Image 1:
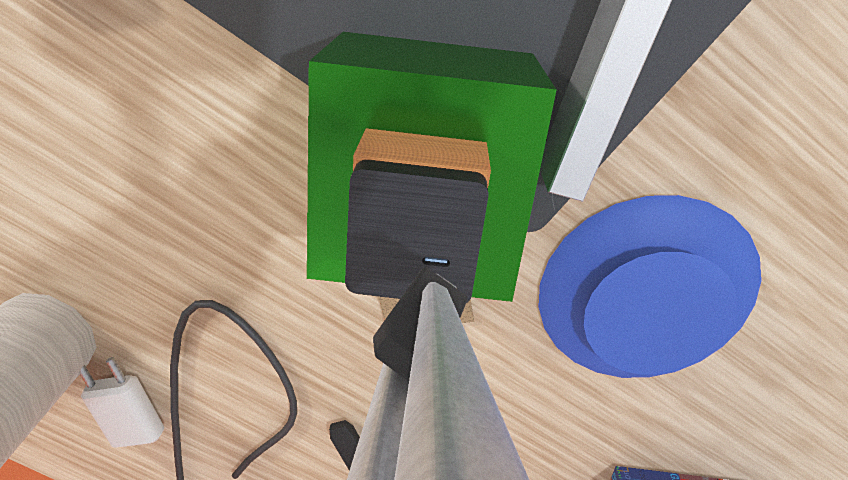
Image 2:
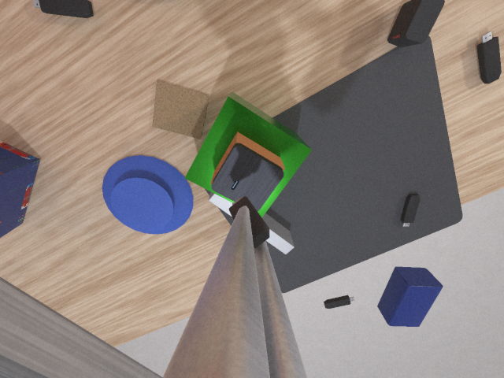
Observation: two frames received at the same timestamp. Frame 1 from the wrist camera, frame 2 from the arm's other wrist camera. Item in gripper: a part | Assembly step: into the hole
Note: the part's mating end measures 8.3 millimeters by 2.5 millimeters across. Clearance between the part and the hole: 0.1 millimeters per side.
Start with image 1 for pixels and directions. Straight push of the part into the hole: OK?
Not yet. Tilt the part's rear end 10 degrees right and 12 degrees to the far side, pivoting on its tip. Roll it 26 degrees counterclockwise, as seen from its rear end. Move the part 2.6 mm left and 3.7 mm to the far side. Then push it straight in.
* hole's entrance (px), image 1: (436, 262)
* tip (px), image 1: (444, 283)
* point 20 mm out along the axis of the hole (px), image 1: (433, 298)
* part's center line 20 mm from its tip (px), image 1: (428, 310)
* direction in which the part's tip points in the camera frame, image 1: [0.21, -0.25, 0.94]
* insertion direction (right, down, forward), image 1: [0.05, -0.46, 0.89]
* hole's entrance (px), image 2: (235, 185)
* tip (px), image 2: (237, 201)
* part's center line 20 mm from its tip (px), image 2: (245, 215)
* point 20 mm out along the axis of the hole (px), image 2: (233, 197)
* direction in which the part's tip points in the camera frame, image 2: [-0.29, -0.36, 0.89]
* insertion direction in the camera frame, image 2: [-0.03, -0.43, 0.90]
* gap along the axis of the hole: 17.8 mm
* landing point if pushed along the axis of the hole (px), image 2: (238, 189)
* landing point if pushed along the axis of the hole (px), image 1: (445, 251)
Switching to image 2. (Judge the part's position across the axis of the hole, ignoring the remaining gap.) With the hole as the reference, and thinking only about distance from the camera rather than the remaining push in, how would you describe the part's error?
Further from the camera than the target
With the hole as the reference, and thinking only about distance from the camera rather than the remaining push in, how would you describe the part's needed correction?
Closer to the camera
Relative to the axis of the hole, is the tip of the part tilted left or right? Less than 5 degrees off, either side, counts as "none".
left
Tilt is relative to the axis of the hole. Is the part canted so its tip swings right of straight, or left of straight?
Left
